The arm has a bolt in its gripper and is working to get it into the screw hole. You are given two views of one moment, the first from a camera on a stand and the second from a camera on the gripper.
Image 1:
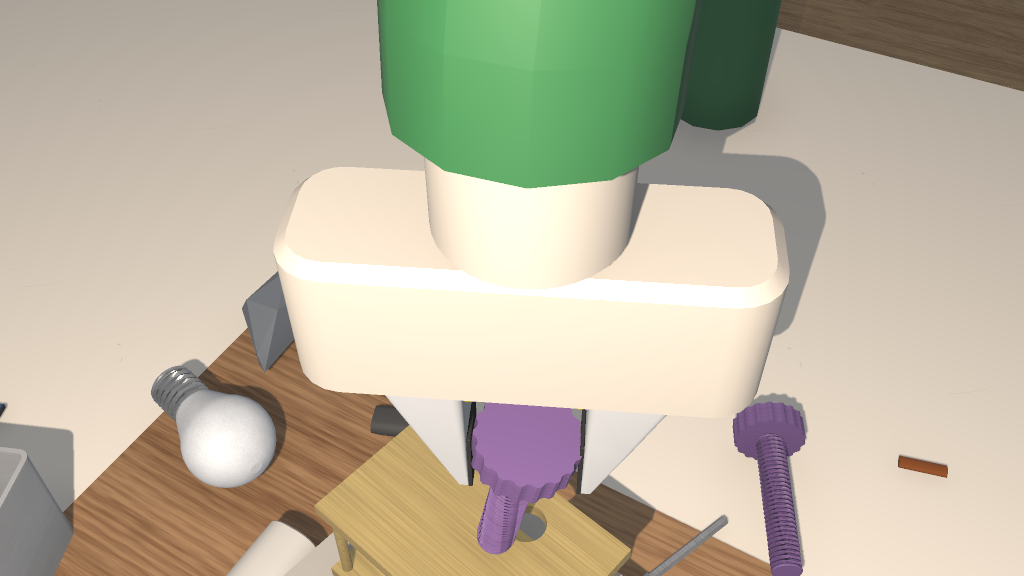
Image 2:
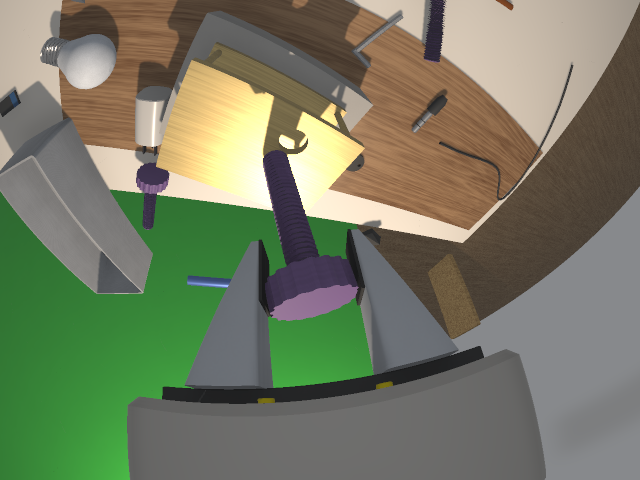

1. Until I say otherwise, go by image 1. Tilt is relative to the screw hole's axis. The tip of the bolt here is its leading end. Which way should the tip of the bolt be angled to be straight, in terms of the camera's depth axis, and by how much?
Toward the camera, 8°
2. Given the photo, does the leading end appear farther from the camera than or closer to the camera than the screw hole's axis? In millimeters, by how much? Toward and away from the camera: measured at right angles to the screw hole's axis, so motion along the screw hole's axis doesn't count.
Closer, 7.9 mm
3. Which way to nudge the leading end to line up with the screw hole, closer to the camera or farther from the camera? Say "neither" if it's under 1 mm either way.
Farther
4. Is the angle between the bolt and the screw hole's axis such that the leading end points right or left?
Left
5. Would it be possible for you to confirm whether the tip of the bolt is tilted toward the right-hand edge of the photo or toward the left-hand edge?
It is tilted toward the left-hand edge.
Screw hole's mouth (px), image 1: (526, 523)
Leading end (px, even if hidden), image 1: (495, 536)
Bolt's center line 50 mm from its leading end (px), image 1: (512, 486)
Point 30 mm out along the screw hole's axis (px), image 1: (526, 484)
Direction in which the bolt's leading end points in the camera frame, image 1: [-0.14, 0.57, 0.81]
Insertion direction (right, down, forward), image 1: [0.00, 0.68, 0.73]
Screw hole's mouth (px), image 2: (293, 142)
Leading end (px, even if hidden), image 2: (274, 159)
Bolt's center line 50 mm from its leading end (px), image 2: (292, 225)
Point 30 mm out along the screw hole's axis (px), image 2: (296, 172)
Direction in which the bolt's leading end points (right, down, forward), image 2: [-0.28, -0.82, 0.49]
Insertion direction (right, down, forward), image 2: [-0.13, -0.78, 0.61]
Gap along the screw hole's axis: 2.8 mm
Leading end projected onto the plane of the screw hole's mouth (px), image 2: (274, 157)
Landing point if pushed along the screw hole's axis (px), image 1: (495, 540)
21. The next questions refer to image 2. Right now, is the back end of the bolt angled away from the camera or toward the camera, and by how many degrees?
Away from the camera, 6 degrees
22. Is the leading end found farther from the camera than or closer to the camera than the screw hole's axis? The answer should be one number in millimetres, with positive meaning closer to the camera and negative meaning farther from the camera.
-9.9
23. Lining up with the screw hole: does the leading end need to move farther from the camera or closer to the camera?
Closer
